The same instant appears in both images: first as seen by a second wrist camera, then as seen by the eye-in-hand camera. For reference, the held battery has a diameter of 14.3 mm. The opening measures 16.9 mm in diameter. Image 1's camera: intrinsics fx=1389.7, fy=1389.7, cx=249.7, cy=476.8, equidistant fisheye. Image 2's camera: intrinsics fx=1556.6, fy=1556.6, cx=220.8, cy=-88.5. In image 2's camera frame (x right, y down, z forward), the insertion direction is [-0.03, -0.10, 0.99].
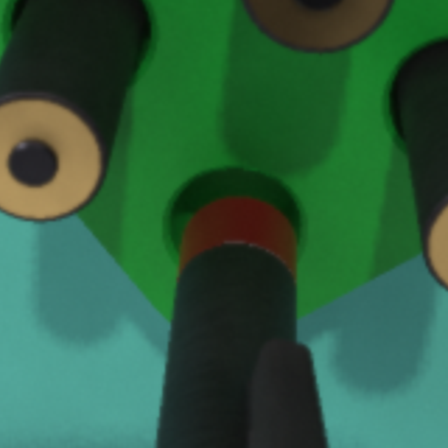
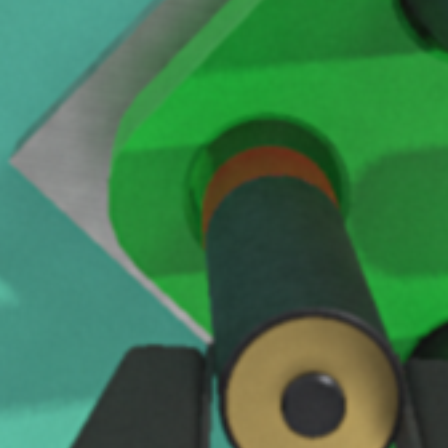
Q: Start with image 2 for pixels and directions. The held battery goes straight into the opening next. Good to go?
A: Yes. It's lined up and straight, so guide it straight in.
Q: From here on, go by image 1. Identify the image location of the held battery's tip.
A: (239, 245)
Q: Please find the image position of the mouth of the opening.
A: (235, 230)
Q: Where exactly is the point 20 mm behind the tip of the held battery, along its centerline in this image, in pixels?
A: (233, 335)
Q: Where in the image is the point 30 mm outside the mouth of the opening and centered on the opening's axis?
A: (225, 367)
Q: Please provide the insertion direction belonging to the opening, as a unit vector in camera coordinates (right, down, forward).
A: [0.02, -0.64, 0.77]
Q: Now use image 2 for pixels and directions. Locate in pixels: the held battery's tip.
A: (268, 210)
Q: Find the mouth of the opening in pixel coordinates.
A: (266, 195)
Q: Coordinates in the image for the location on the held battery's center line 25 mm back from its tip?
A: (286, 289)
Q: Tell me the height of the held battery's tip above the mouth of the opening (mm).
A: 3.6
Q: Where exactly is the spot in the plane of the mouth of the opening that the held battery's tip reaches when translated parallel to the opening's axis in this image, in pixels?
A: (266, 201)
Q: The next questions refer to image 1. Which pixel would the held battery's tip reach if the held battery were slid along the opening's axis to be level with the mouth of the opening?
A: (240, 231)
